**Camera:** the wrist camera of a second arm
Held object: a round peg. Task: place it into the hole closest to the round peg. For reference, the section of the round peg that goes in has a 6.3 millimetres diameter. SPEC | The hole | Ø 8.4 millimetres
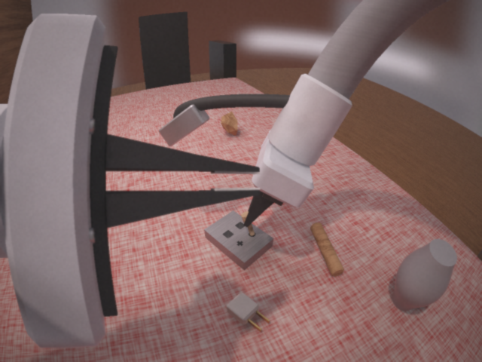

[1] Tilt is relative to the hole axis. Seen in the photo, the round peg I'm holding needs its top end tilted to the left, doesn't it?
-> No
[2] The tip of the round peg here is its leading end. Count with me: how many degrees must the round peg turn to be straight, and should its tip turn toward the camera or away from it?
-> 11 degrees, away from the camera.
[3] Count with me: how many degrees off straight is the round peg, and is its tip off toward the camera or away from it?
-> 11 degrees, toward the camera.
